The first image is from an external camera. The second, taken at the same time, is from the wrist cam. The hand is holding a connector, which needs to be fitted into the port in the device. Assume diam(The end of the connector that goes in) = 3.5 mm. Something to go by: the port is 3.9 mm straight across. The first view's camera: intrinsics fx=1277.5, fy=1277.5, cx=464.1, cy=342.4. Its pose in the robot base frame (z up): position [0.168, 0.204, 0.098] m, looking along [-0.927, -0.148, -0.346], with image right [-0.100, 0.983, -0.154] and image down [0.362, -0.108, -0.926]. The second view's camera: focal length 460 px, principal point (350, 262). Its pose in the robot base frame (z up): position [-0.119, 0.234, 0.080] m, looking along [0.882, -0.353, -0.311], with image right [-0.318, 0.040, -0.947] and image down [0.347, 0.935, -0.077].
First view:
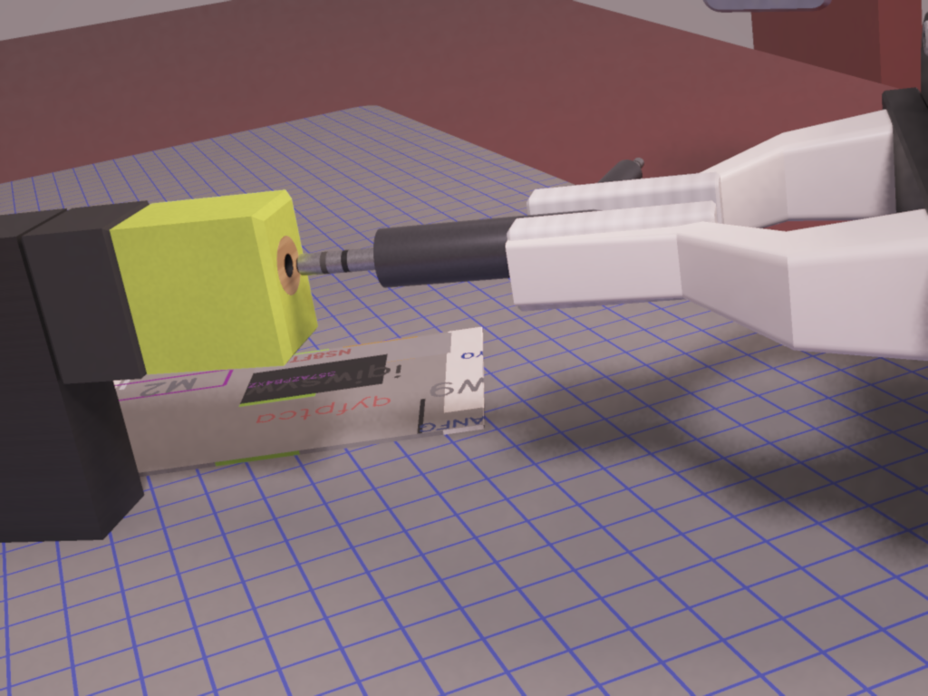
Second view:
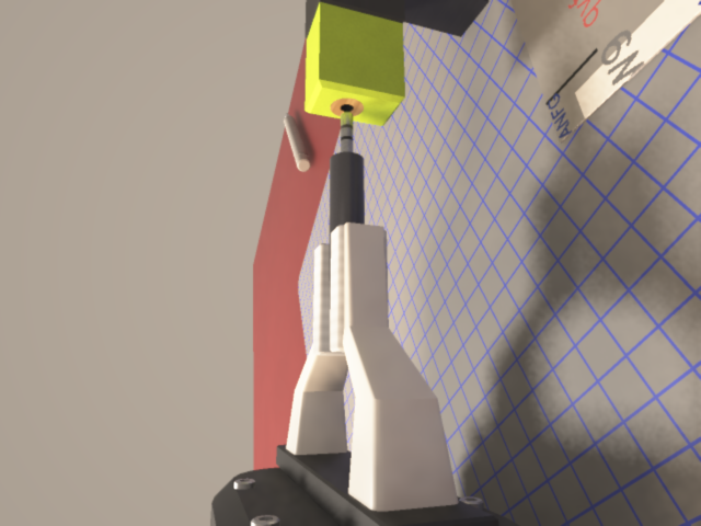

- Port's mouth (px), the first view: (288, 265)
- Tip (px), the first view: (298, 265)
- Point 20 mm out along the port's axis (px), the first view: (409, 255)
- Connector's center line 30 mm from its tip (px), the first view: (483, 249)
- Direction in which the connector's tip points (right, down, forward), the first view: [-0.96, 0.06, 0.25]
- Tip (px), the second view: (346, 113)
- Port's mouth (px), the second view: (346, 107)
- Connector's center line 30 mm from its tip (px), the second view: (347, 215)
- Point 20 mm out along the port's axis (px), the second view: (346, 174)
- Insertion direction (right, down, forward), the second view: [0.00, -0.97, 0.25]
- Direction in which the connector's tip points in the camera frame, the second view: [0.00, -0.97, 0.25]
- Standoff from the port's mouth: 2 mm
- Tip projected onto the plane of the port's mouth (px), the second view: (346, 108)
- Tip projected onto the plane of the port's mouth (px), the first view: (288, 266)
